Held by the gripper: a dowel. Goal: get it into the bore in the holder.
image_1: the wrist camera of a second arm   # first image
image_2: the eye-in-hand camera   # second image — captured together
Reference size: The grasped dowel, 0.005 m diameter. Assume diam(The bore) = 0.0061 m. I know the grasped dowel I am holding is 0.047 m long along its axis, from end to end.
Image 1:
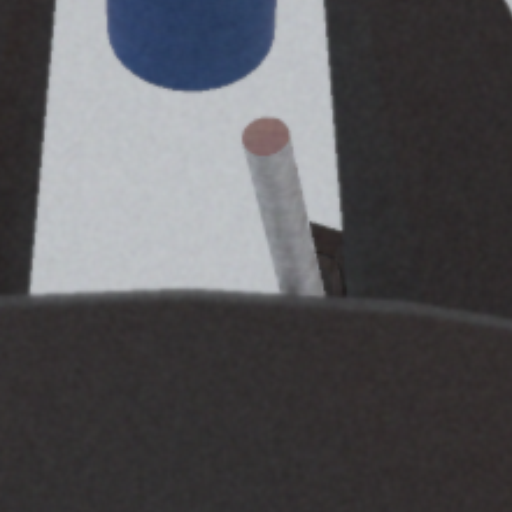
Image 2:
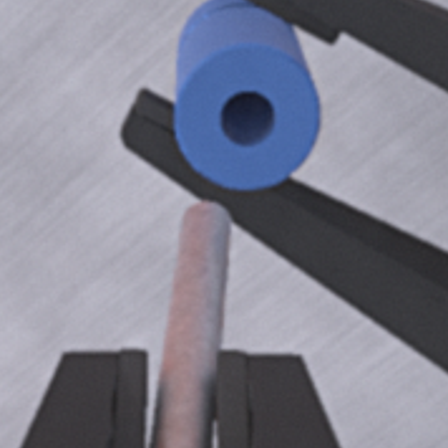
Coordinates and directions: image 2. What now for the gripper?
Swing the dowel's back end 3.5° to the right and 10.1° toward the top of the picture, pivoting on its tip. Shift the dowel 4.6 mm to the right and 6.3 mm toward the top of the picture. Then slide it straight in.
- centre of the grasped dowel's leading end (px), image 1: (265, 136)
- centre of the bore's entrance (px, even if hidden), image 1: (191, 28)
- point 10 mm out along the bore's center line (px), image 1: (191, 97)
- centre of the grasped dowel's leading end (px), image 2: (206, 224)
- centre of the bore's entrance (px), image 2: (247, 118)
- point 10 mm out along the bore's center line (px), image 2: (251, 142)
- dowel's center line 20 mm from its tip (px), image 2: (194, 332)
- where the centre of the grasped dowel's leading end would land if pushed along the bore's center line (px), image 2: (204, 176)
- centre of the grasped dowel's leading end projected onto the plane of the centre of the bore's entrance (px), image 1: (271, 19)
